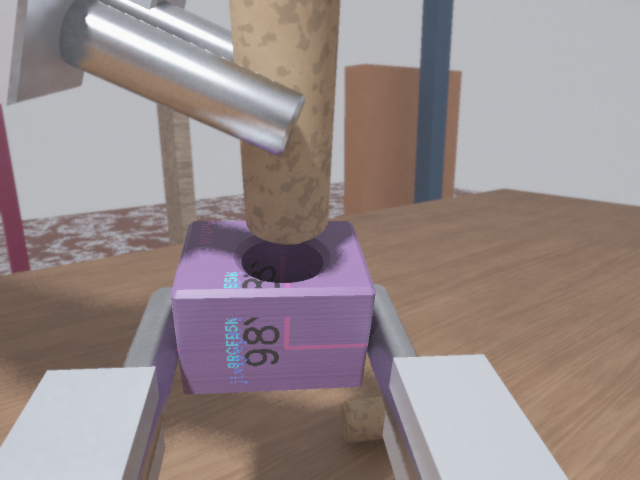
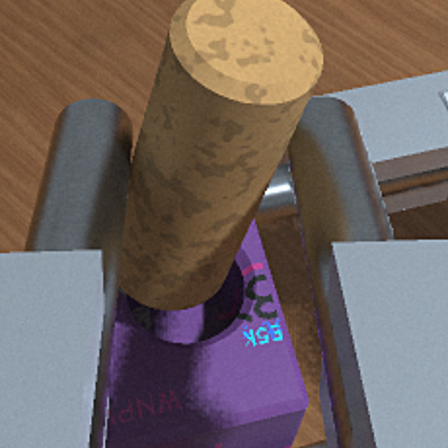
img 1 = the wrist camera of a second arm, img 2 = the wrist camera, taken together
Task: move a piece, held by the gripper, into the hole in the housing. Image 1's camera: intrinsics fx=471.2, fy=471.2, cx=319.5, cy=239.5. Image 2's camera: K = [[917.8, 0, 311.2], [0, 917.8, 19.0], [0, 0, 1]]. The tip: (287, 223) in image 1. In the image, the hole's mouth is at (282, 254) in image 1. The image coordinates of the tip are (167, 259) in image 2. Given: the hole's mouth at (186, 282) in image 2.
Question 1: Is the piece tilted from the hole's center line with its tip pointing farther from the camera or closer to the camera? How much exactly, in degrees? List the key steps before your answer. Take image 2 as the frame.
Tip at (167, 259)
50 mm back along its center line: (229, 93)
If it were straight, that would be at (188, 86)
The difference has a component of 0.7 px farther from the camera
At about 4.82 px/mm, that's 0.7 / 4.82 = 0.1 mm
Its back end leans asin(0.1 / 50) = 0° that way
Final answer: 0°
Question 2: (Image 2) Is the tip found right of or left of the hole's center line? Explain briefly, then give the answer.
Tip at (167, 259), hole at (186, 282)
Gap along the axis ≈ 7.8 mm
Pushed straight in, it lands at (164, 280)
Its miss has a component of 22.3 px left
Scale that way ≈ 5.08 px/mm
Offset = 22.3 / 5.08 = 4.4 mm
Final answer: left
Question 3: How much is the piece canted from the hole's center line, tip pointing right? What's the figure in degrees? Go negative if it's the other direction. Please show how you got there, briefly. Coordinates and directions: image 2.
Tip at (167, 259)
50 mm back along its center line: (229, 93)
If it were straight, that would be at (188, 86)
The difference has a component of 41.5 px right
At about 6.46 px/mm, that's 41.5 / 6.46 = 6.4 mm
Its back end leans asin(6.4 / 50) = 7° that way, so its tip points left
Final answer: -7
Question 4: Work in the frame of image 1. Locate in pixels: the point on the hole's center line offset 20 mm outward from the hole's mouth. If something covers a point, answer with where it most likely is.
(284, 191)
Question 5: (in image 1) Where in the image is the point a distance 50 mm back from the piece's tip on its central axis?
(285, 41)
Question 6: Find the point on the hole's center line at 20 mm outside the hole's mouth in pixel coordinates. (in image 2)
(195, 225)
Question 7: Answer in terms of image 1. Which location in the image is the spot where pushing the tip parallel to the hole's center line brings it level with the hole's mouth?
(286, 247)
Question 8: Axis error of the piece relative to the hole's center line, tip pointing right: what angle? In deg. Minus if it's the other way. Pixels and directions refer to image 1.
2
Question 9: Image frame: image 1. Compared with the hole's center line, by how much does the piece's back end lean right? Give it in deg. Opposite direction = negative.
-2
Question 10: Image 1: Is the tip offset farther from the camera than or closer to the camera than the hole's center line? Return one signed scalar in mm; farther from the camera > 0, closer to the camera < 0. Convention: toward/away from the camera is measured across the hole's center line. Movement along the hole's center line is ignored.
4.3
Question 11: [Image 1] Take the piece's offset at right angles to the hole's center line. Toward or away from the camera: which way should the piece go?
Toward the camera
